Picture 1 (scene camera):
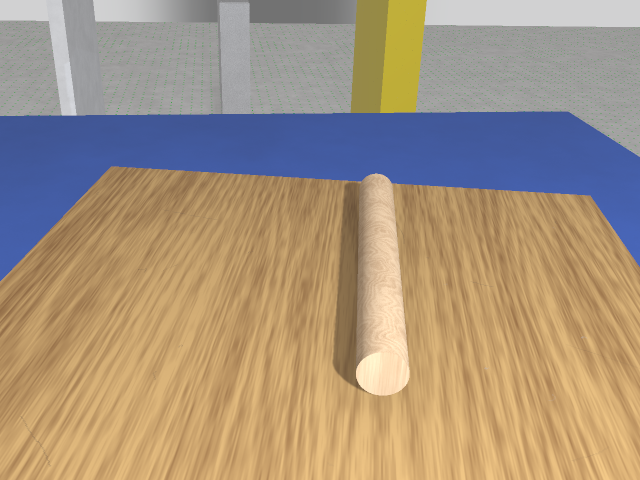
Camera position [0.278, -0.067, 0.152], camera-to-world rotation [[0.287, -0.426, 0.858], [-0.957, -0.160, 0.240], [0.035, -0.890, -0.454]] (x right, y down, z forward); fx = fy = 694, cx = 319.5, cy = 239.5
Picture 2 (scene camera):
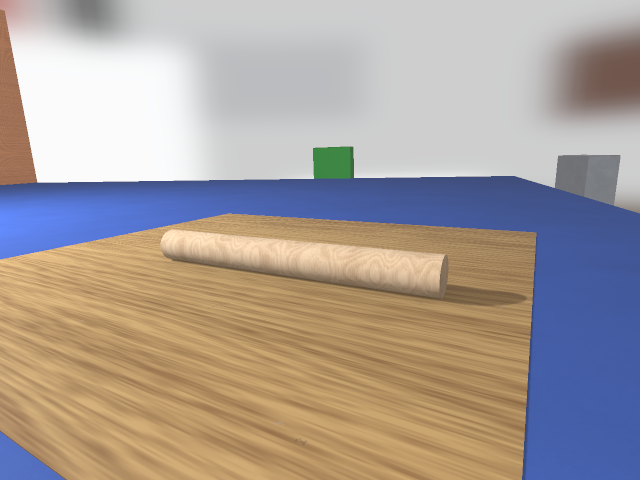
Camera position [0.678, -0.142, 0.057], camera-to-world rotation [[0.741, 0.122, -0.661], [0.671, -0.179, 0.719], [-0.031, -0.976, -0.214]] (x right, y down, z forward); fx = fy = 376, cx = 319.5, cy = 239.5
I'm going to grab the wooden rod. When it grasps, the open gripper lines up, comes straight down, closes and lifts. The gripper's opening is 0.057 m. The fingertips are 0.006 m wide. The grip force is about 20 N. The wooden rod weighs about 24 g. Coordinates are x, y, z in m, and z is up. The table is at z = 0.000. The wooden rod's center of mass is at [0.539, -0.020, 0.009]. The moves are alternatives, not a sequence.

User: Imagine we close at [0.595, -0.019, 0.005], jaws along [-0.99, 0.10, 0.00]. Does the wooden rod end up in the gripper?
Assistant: No

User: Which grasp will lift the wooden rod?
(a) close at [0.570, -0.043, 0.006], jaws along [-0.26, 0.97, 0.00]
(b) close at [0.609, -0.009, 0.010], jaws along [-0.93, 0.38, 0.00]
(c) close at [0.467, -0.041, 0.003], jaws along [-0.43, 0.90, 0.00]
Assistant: (c)

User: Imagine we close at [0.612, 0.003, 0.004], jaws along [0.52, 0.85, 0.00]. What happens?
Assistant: It slips out as the fingers close.

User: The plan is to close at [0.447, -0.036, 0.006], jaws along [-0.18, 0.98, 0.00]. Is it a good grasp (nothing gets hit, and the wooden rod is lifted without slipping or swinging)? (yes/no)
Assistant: no

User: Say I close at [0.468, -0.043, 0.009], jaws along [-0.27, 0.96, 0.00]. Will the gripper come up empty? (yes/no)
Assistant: no

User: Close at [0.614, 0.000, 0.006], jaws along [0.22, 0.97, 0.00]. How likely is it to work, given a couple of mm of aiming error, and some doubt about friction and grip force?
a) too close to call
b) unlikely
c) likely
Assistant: a

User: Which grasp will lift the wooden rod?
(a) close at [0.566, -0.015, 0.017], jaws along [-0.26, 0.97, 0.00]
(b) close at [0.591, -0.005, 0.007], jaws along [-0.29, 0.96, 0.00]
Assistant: (b)
